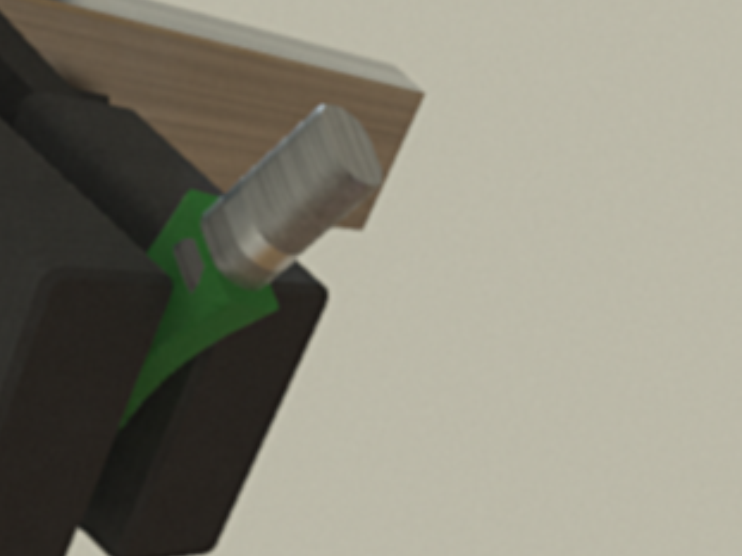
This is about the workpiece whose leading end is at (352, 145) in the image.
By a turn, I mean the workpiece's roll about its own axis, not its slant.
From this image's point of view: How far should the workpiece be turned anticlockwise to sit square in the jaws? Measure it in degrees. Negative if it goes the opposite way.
10

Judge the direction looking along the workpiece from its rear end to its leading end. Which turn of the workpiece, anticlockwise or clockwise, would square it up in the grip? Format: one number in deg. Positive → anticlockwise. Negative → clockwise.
-10

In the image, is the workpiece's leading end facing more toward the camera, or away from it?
toward
